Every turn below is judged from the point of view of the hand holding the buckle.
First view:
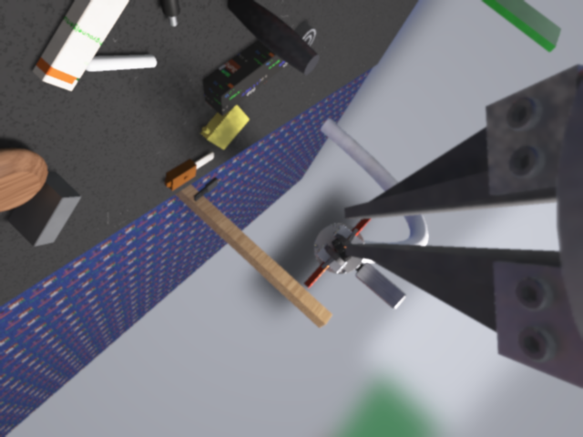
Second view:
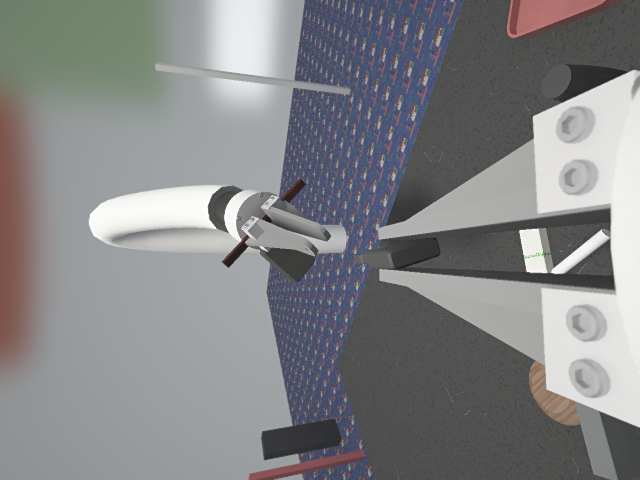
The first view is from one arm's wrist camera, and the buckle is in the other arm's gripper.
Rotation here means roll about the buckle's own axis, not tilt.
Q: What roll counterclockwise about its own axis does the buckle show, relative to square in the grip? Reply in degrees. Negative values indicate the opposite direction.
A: 15
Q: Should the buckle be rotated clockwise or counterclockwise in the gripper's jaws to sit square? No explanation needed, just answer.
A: Clockwise
